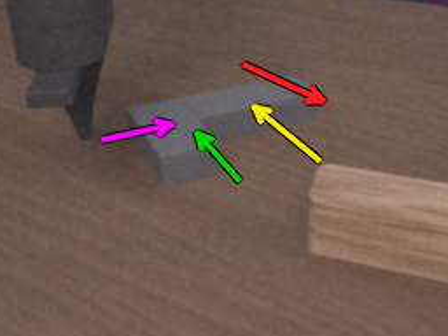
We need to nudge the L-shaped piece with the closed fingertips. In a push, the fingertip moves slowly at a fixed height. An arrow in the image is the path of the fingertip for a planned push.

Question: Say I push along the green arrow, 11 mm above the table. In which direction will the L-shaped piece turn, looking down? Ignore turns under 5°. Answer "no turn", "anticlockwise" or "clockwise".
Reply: clockwise
